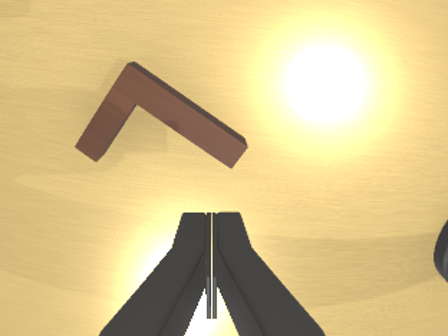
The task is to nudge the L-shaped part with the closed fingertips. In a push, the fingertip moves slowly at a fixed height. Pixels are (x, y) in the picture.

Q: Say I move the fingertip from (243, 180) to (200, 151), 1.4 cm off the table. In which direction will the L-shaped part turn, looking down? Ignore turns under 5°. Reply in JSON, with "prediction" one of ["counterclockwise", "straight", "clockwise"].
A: {"prediction": "straight"}
